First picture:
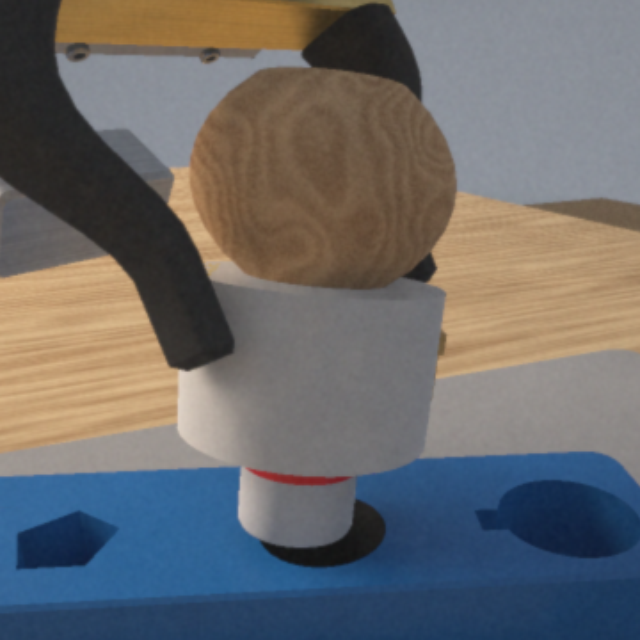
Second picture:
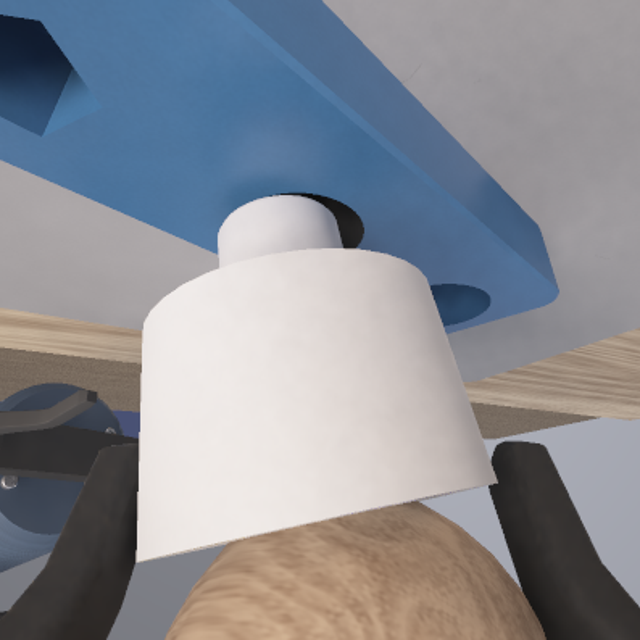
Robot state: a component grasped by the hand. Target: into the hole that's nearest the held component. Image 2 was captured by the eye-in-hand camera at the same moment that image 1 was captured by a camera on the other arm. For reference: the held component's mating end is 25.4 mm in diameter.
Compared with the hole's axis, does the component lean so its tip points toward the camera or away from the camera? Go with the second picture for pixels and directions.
away

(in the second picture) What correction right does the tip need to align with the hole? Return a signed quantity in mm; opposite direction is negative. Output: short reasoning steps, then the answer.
Tip at [278, 231], hole at [299, 233]
Gap along the axis ≈ 2.3 mm
Pushed straight in, it lands at [278, 223]
Its miss has a component of 21.6 px left
Scale that way ≈ 4.54 px/mm
Offset = 21.6 / 4.54 = 4.8 mm
Answer: 4.8

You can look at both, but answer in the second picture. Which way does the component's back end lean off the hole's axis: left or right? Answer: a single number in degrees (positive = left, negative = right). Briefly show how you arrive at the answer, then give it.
Tip at [278, 231]
50 mm back along its center line: [319, 490]
If it were straight, that would be at [262, 497]
The difference has a component of 56.7 px right
At about 6.4 px/mm, that's 56.7 / 6.4 = 8.9 mm
Its back end leans asin(8.9 / 50) = 10° that way, so its tip points left
Answer: -10

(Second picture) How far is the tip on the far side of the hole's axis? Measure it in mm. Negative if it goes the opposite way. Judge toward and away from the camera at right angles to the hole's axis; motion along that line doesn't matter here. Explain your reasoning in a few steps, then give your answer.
The second picture: tip at [278, 231], hole at [299, 233]
The first picture: tip at [295, 521], hole at [322, 527]
Let g be the gap along the axis, d the offset away from the second picture's camera, and s the offset to the right in the second picture
s ≈ -4.8 mm
In the second picture it looks -0.2 mm out along the axis: 0.83 g + 0.55 d + 0.02 s = -0.2
In the first picture it looks 1.6 mm out along the axis: 0.82 g - 0.42 d + 0.38 s = 1.6
Solving: g = 2.3 mm, d = -3.7 mm
Answer: -3.7
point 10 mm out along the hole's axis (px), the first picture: [321, 489]
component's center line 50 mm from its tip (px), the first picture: [314, 298]
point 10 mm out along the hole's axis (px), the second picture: [298, 272]
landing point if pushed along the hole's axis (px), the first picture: [295, 529]

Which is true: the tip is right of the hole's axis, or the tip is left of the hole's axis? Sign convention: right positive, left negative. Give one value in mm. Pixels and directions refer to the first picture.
-6.0

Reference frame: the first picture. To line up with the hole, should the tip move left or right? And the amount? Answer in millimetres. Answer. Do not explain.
right, 6.0 mm
